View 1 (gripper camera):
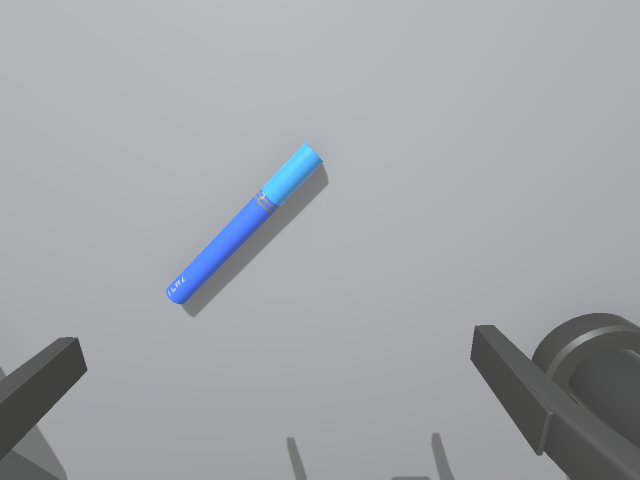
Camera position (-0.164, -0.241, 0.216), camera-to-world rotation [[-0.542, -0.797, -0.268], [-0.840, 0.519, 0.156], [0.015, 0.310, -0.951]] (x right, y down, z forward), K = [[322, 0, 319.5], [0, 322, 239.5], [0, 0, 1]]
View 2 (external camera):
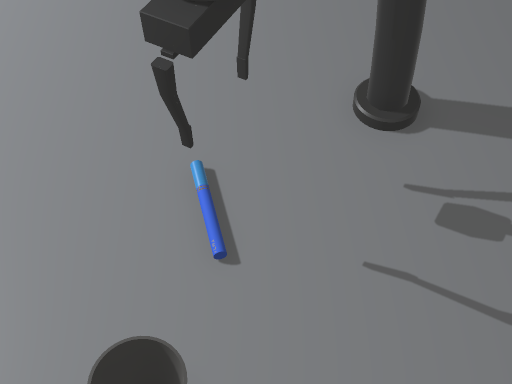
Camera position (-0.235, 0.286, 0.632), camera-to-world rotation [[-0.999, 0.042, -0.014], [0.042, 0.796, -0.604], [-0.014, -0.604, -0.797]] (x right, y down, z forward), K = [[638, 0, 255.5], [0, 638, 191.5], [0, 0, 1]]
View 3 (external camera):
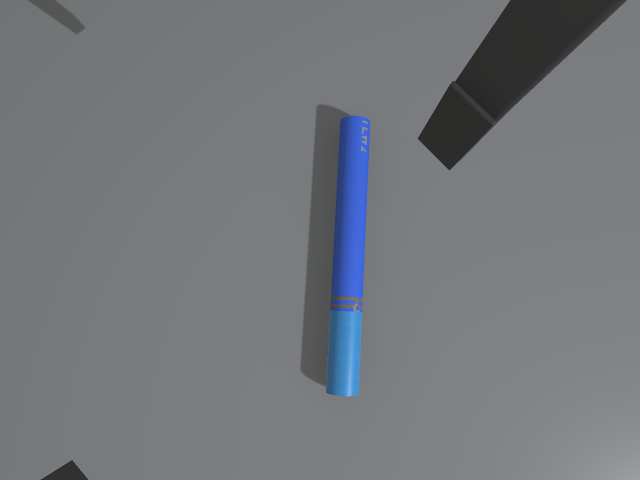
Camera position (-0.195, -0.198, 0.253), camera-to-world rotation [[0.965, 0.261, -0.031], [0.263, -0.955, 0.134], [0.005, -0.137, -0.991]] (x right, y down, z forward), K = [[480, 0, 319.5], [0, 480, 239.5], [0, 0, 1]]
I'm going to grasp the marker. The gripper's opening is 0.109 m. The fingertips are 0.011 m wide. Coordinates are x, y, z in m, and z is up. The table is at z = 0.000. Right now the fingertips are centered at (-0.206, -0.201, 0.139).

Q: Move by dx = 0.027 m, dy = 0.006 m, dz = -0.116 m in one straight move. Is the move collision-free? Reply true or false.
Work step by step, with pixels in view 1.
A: Path of the gripper's tip: (278, 348) to (265, 200)
Height above the table: 0.139 m to 0.023 m
Nothing is in the way.
Answer: true

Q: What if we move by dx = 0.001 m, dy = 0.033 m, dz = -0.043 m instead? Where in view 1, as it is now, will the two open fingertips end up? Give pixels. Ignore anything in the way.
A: (94, 323) and (352, 315)

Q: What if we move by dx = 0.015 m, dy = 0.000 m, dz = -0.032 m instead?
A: (113, 267) and (413, 258)

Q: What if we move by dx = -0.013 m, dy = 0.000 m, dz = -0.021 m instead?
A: (151, 340) and (459, 331)

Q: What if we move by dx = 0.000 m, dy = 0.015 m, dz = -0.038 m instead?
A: (121, 309) and (394, 301)
